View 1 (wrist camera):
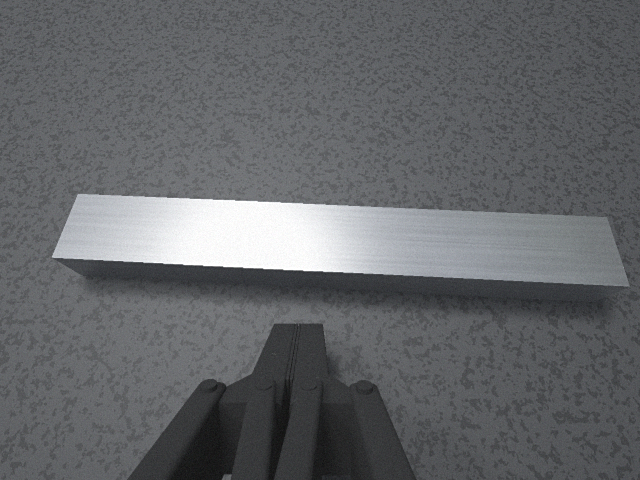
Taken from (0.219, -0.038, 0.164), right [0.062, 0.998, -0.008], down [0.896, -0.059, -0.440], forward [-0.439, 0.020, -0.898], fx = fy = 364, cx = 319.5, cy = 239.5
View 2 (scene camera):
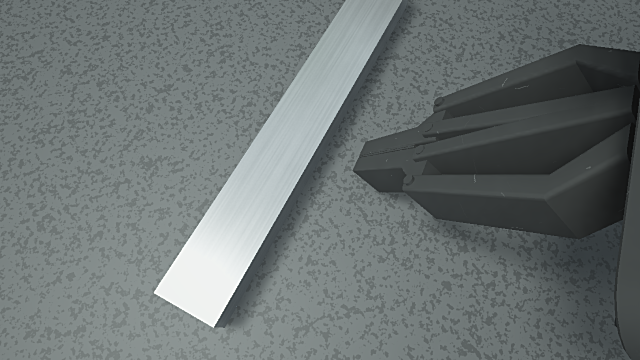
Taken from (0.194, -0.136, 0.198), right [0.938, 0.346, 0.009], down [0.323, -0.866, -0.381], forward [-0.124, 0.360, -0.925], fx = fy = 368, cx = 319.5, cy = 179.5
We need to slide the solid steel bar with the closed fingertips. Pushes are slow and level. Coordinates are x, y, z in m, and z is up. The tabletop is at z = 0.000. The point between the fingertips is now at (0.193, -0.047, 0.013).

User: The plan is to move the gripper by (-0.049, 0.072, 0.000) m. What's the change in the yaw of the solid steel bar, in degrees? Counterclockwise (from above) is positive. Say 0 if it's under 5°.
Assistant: 14

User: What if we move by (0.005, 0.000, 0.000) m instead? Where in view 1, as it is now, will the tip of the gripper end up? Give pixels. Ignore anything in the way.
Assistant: (299, 362)
